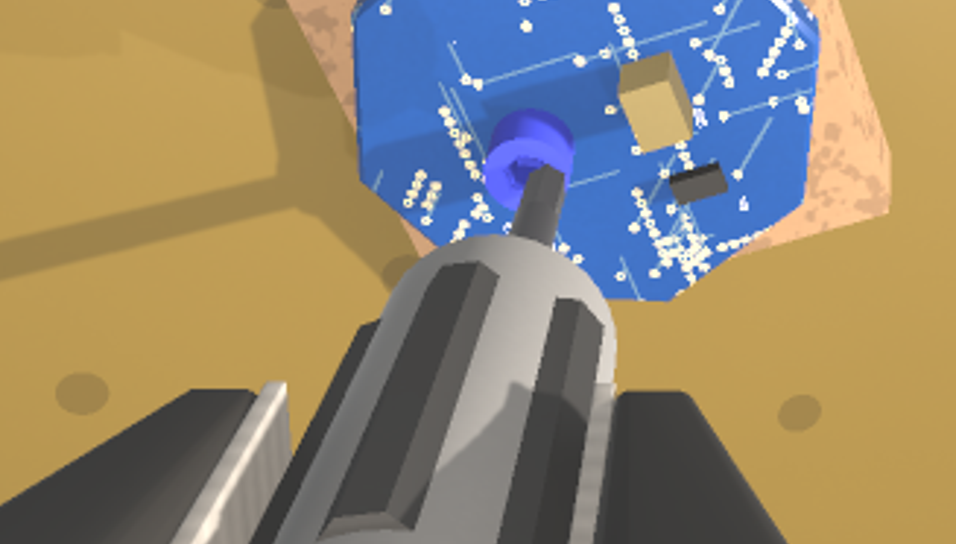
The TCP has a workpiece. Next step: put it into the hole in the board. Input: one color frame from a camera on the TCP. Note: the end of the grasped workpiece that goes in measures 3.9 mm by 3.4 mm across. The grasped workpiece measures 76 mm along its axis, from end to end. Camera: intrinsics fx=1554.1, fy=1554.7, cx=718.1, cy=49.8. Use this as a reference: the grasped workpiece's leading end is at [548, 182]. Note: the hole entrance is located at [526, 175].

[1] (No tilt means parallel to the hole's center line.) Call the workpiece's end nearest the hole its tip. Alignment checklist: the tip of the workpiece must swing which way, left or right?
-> left

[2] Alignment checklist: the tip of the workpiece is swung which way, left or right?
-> right

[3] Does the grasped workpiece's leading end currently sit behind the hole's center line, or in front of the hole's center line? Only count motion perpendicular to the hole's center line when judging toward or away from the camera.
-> in front

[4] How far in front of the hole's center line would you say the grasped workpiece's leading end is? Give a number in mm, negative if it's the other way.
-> 0.6

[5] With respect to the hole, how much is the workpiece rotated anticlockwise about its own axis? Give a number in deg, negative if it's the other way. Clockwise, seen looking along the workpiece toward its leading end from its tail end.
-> -19

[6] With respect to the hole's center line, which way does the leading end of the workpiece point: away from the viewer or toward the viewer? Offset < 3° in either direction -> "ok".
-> away
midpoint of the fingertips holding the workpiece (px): [447, 510]
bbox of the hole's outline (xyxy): [505, 158, 547, 193]
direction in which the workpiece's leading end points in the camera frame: [0.00, -0.26, 0.96]
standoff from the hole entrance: 1.4 mm
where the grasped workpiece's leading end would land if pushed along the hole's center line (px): [549, 174]
